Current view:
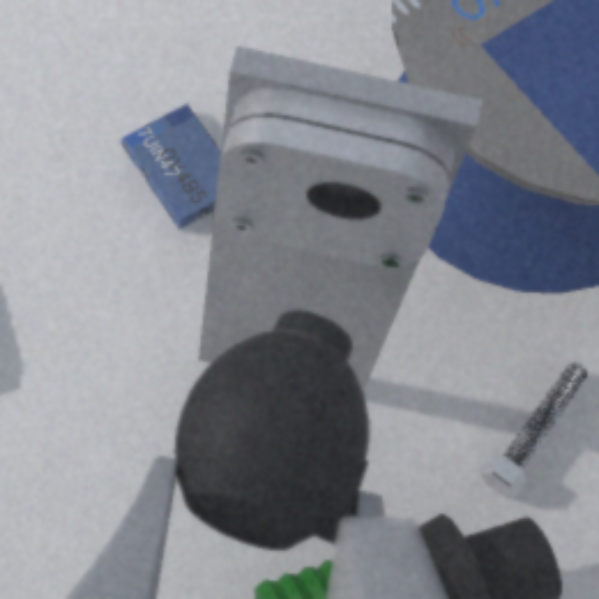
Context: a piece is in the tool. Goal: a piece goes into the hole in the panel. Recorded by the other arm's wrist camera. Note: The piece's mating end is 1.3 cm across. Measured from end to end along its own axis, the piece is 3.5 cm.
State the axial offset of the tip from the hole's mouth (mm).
30.1
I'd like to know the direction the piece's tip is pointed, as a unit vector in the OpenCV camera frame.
[0.40, -0.80, 0.46]
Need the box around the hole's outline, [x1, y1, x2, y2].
[306, 182, 381, 219]
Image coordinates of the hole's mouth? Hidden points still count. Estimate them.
(343, 201)
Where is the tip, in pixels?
(315, 331)
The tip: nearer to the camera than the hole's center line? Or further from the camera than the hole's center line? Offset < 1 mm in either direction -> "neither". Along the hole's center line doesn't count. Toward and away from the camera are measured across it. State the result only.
Nearer
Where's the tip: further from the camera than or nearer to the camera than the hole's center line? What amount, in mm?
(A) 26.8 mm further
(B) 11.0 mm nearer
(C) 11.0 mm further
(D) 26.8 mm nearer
B
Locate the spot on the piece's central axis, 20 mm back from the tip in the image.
(272, 438)
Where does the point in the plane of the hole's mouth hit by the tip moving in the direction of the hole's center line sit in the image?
(351, 172)
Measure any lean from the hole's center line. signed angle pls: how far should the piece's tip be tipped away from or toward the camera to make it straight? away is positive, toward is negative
-4°
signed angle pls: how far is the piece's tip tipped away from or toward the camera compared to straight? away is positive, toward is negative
+4°
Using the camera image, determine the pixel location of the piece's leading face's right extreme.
(351, 345)
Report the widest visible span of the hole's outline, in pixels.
77
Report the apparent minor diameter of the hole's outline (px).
35
